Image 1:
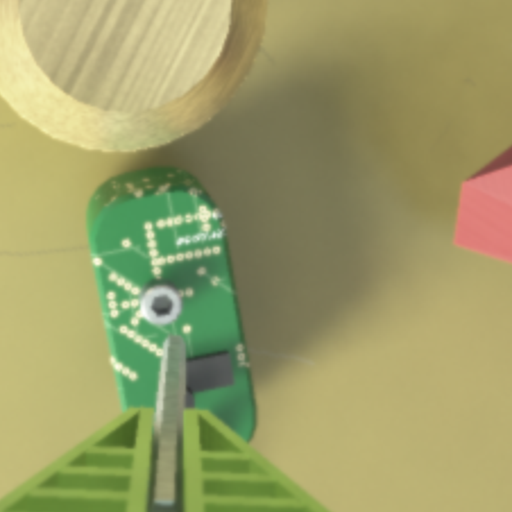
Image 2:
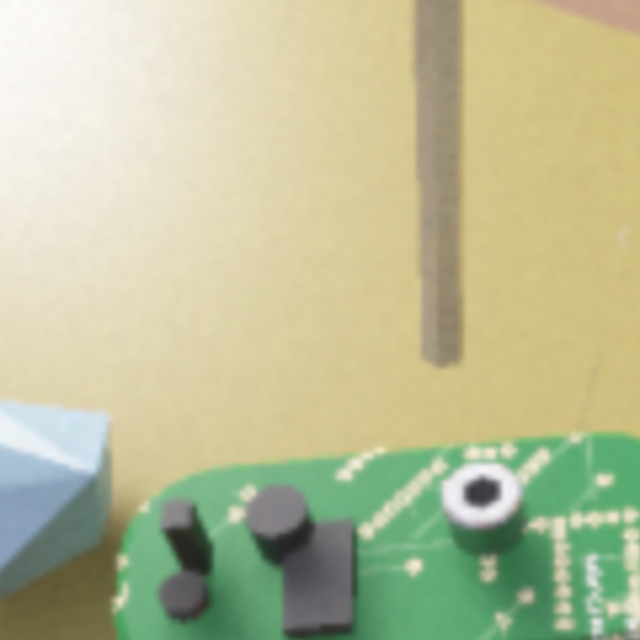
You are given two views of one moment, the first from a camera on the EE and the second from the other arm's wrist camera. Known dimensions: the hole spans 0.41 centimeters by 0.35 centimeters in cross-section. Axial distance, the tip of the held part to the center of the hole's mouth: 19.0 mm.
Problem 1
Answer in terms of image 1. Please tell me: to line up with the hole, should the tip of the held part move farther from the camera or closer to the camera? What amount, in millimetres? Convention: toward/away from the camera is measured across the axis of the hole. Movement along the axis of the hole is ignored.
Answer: 0.5 mm closer
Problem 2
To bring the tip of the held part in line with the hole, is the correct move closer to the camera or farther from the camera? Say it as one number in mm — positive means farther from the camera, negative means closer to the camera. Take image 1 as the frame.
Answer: -0.5
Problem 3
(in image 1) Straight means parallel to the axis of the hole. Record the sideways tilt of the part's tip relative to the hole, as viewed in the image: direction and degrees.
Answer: Right, 4.5°
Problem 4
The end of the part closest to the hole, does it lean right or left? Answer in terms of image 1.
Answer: It leans right.
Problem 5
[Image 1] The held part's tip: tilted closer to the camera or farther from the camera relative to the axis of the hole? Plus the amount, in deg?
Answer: 8.4° farther
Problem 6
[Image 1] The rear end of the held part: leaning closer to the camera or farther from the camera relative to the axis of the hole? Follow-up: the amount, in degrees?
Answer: 8.4° closer
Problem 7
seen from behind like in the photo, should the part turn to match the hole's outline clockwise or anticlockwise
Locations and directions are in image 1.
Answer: anticlockwise
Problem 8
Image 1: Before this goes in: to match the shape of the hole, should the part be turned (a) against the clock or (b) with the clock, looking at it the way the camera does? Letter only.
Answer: a
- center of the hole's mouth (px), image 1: [162, 305]
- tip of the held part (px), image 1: [174, 344]
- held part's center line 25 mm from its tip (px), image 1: [172, 382]
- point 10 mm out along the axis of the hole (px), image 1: [168, 323]
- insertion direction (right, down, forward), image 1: [-0.08, -0.19, 0.98]
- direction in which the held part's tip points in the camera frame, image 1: [0.05, -0.08, 1.00]
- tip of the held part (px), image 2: [443, 355]
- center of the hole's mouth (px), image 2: [481, 492]
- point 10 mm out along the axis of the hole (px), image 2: [465, 423]
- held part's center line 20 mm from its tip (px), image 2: [440, 154]
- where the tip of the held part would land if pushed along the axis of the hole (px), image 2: [475, 492]
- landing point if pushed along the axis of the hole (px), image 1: [162, 308]
